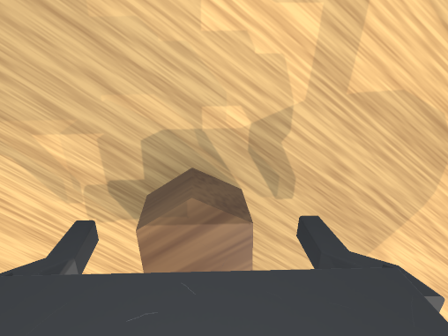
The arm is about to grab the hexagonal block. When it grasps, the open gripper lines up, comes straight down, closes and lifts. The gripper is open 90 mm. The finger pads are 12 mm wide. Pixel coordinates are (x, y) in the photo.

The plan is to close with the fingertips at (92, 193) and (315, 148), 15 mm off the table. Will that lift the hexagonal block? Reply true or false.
false
